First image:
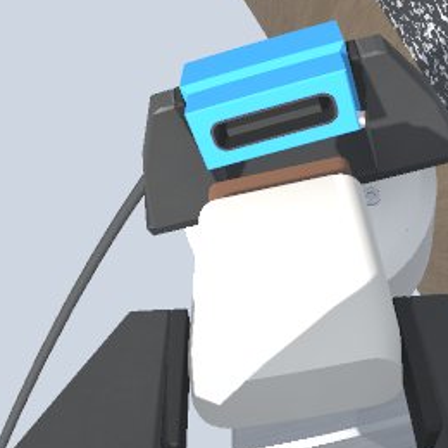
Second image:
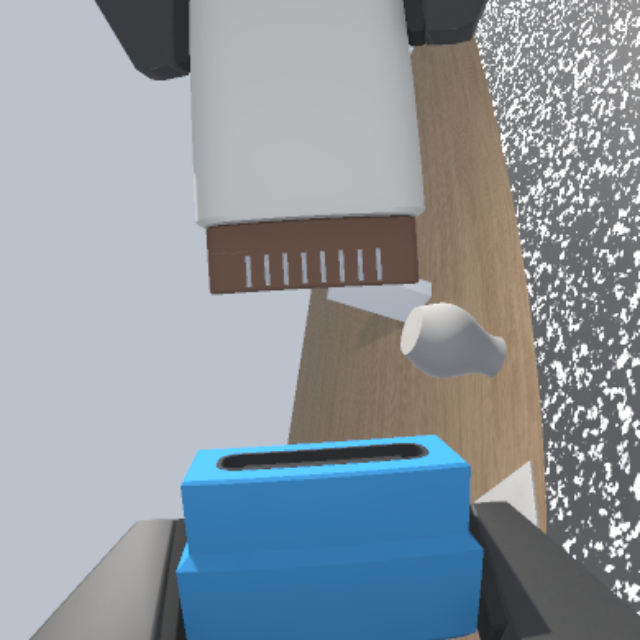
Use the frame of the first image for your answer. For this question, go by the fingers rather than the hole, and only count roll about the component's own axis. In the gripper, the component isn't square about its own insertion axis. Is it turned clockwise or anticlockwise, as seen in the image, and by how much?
anticlockwise, 12°
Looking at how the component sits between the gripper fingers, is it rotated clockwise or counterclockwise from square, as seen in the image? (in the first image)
Counterclockwise
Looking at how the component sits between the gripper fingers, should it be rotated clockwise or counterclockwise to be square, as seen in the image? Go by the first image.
Clockwise
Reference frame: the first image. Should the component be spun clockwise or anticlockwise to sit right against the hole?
anticlockwise
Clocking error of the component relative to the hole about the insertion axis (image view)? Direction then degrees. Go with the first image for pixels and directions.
CW 3 deg
